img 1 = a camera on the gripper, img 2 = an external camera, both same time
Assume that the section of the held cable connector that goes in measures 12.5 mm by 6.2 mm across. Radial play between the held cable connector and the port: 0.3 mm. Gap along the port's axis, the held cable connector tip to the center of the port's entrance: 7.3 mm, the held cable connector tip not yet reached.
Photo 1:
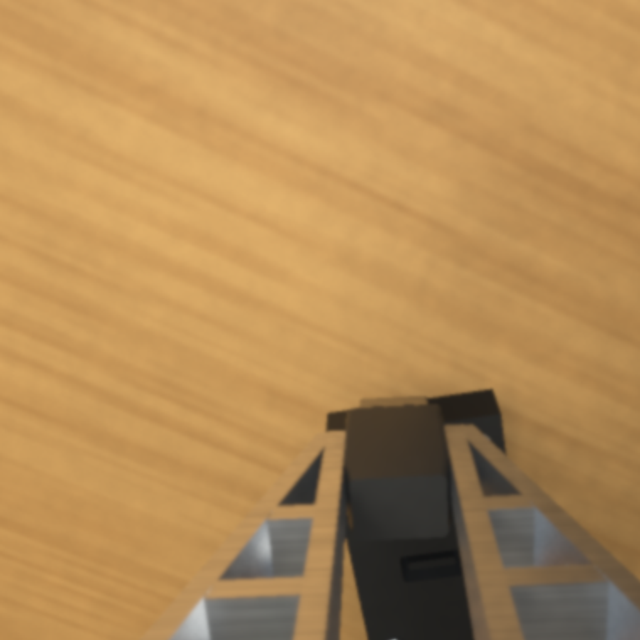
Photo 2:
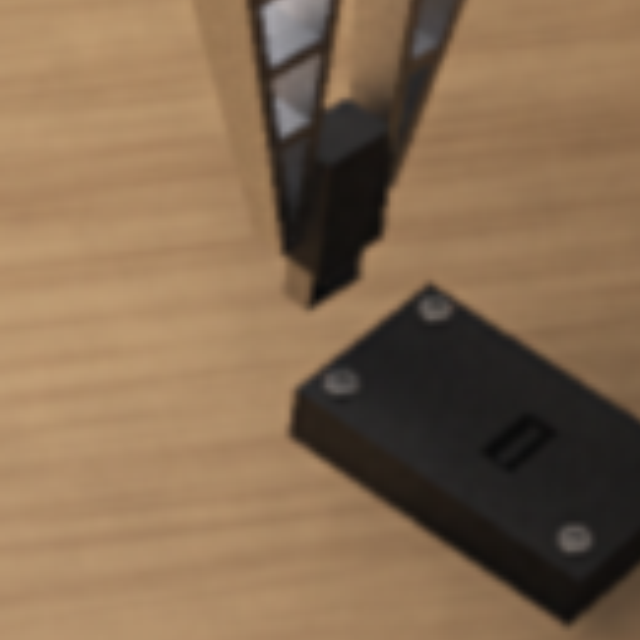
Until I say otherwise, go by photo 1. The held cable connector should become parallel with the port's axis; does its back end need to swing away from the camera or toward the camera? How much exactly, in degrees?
3° away
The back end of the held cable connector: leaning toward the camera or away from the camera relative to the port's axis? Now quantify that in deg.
3° toward
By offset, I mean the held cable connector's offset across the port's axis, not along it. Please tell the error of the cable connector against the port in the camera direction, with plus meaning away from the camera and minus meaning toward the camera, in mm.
-41.5 mm
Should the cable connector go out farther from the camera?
Yes
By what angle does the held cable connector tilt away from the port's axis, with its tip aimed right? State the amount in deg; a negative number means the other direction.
0
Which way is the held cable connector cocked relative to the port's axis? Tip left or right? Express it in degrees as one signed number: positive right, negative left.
0
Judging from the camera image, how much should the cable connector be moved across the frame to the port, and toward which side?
4.7 mm toward the right
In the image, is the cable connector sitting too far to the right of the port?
No
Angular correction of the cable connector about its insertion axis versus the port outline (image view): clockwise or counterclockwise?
counterclockwise
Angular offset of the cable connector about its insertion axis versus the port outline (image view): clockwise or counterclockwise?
clockwise
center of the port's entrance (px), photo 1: (432, 566)
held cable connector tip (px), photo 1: (393, 411)
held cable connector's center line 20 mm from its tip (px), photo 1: (396, 464)
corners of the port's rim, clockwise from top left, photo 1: (399, 557), (460, 548), (464, 575), (403, 583)
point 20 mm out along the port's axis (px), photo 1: (440, 636)
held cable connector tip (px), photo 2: (322, 287)
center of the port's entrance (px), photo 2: (519, 442)
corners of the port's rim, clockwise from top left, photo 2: (477, 452), (527, 410), (560, 432), (510, 474)
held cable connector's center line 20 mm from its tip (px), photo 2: (331, 193)
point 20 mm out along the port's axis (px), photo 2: (538, 354)
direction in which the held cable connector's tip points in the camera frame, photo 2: [0.00, 0.61, 0.80]
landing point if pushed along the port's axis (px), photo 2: (317, 318)
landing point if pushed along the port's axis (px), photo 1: (392, 394)
